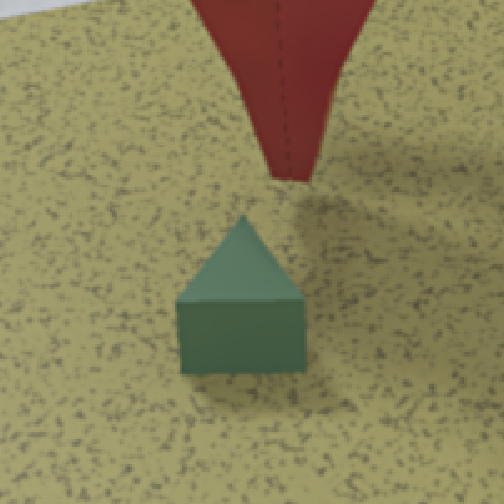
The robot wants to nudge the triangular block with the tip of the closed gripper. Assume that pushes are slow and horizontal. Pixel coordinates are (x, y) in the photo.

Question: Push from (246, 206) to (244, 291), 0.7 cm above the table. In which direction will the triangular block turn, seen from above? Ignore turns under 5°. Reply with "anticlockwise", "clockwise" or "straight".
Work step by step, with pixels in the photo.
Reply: In the photo, it goes mostly down.
The center of mass is at (242, 307). Projected to the push's height, it's at (243, 323).
The push's line passes through the center of mass.
Pushing down, through the center of mass, slides it with almost no turn.
Answer: straight
